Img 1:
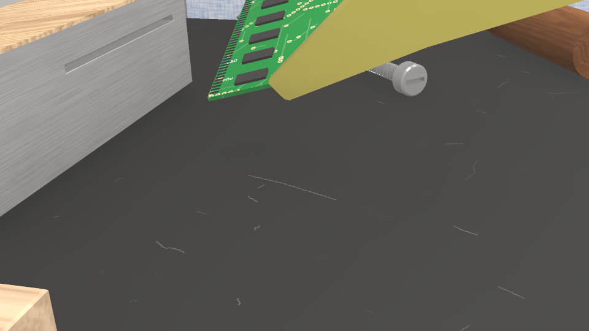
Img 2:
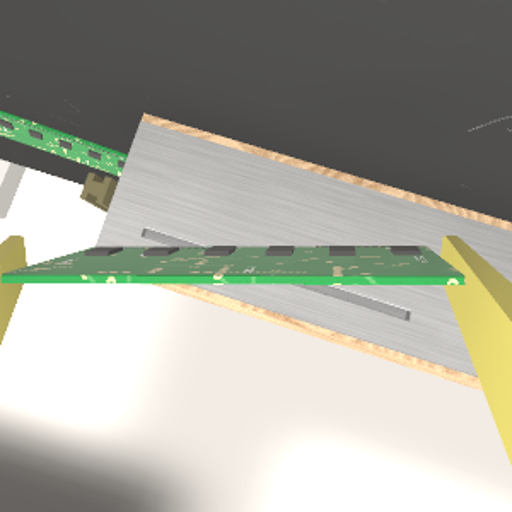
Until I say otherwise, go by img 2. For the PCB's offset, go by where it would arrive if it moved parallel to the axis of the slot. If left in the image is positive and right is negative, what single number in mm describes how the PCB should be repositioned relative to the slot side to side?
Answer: -7.1 mm
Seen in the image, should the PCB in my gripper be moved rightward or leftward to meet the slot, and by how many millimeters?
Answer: Rightward, 7.1 mm
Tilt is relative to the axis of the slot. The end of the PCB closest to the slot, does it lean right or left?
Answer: It leans right.
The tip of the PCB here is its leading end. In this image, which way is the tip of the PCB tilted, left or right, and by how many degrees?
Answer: Right, 8 degrees
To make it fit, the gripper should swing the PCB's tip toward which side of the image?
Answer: Left
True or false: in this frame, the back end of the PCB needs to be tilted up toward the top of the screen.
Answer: True
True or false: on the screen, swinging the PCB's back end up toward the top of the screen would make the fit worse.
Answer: False
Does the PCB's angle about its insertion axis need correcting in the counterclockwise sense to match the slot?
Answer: No.
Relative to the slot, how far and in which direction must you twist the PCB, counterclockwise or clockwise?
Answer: Twist it 17° clockwise.
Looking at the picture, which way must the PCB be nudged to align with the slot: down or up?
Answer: Down
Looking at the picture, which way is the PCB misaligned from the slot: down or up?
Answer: Up
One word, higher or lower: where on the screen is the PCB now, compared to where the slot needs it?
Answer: higher
